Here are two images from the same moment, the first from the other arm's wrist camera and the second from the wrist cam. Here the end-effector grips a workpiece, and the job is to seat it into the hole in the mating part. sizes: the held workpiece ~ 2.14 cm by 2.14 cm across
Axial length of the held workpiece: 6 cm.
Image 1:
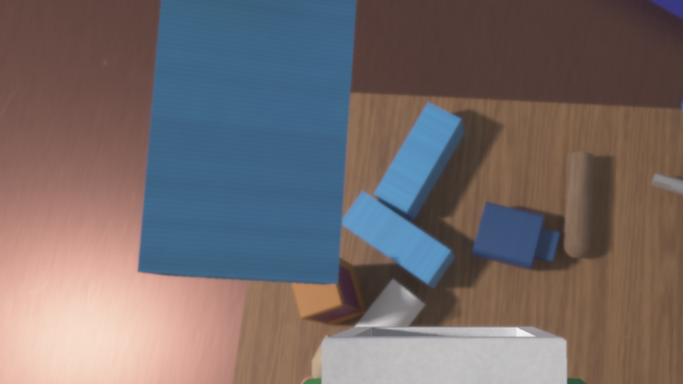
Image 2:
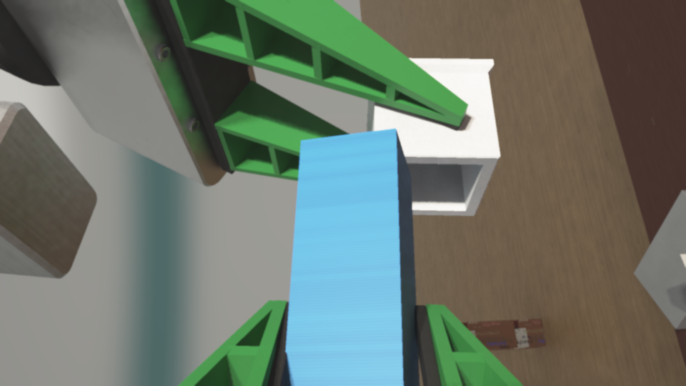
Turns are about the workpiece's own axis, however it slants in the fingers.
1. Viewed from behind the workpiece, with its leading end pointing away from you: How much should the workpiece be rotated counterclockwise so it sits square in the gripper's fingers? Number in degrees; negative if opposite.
-14
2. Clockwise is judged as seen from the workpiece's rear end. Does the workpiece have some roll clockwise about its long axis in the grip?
No
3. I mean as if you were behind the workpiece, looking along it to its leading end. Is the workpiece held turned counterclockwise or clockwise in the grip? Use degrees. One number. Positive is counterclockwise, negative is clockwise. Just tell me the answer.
14
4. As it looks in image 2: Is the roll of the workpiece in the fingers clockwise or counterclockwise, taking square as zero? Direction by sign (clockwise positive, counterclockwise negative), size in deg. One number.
-14
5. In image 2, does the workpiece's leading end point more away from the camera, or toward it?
Away
